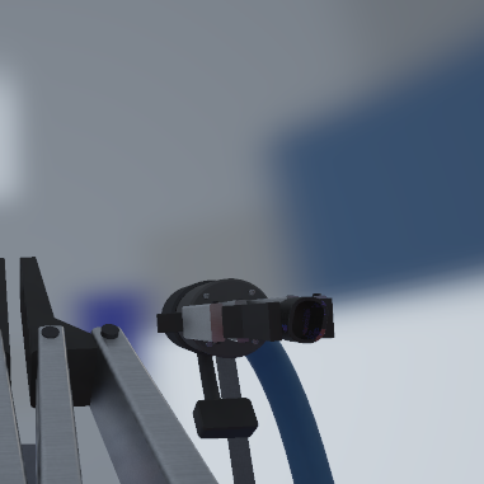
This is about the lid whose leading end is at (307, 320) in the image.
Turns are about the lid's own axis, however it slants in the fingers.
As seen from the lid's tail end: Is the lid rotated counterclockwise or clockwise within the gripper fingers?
Counterclockwise
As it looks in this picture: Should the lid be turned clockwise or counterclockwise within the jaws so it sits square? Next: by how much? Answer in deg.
12° counterclockwise
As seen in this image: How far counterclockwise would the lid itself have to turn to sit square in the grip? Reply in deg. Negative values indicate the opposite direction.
+12
